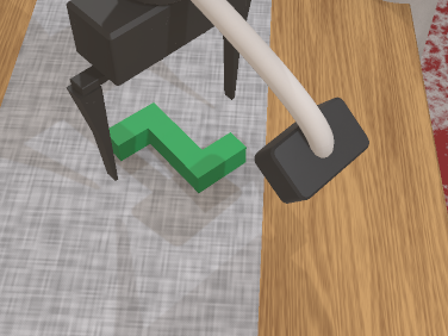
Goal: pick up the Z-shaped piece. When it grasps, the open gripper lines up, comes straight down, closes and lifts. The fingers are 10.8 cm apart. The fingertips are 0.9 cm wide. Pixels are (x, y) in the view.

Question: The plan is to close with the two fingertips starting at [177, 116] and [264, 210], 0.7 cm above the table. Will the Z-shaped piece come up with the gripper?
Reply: Yes
